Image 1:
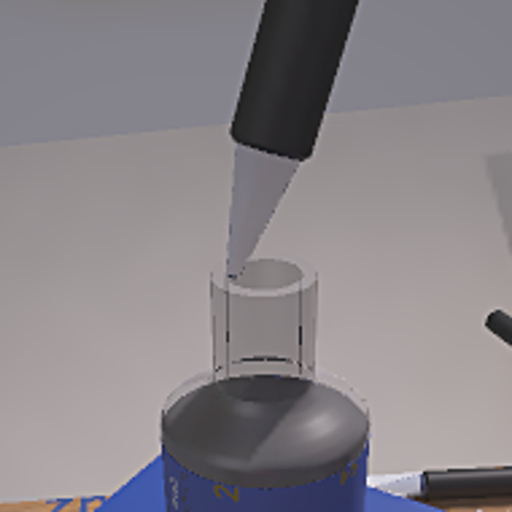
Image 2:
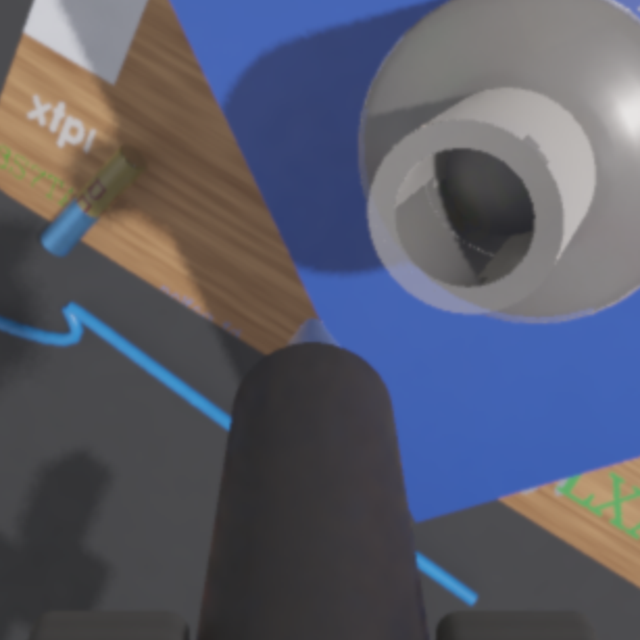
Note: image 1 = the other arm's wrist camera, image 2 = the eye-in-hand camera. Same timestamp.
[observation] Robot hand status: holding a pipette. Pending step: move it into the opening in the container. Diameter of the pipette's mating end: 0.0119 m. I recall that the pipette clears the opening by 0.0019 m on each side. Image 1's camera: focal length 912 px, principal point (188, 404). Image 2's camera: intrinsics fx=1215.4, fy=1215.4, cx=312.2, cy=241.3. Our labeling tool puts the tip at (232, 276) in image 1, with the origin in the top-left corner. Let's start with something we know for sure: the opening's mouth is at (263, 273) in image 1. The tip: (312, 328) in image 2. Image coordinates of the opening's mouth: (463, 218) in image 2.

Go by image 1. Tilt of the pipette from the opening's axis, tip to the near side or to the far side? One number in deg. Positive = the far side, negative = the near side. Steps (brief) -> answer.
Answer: If it were straight, the pipette would be seen about 66° from end-on
It's seen about 78° from end-on
Its rear end leans 78 - 66 = 12° to the far side, so its tip points to the near side
=> -12
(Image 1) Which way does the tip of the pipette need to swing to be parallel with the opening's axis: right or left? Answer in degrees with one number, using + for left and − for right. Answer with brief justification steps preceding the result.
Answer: Tip at (232, 276)
30 mm back along its center line: (280, 110)
If it were straight, that would be at (228, 109)
The difference has a component of 52.1 px right
At about 5.93 px/mm, that's 52.1 / 5.93 = 8.8 mm
Its rear end leans asin(8.8 / 30) = 17° that way, so its tip points left
=> -17
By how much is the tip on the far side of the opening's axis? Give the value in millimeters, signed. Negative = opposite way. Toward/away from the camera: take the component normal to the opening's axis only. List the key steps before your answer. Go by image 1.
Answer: Image 1: tip at (232, 276), opening at (263, 273)
Image 2: tip at (312, 328), opening at (463, 218)
Let g be the gap along the axis, d the offset away from image 1's camera, and s the offset to the right in image 1
s ≈ -6.1 mm
In image 1 it looks -0.4 mm out along the axis: 0.92 g + 0.4 d + 0.01 s = -0.4
In image 2 it looks 20.3 mm out along the axis: 0.33 g - 0.93 d - 0.14 s = 20.3
Solving: g = 7.6 mm, d = -18.2 mm
=> -18.2
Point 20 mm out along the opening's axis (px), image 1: (263, 177)
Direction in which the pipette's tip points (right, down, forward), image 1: [-0.26, 0.90, 0.35]
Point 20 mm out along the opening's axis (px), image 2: (414, 268)
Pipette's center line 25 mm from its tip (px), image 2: (312, 421)
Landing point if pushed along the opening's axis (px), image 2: (334, 308)
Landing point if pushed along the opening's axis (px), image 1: (232, 313)
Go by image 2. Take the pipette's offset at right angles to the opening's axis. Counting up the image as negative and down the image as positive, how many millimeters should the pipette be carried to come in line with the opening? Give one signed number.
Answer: -12.1 mm
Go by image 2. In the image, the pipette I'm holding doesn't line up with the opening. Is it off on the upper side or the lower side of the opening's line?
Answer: lower
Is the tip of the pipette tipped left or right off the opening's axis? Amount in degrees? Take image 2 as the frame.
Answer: 20° left
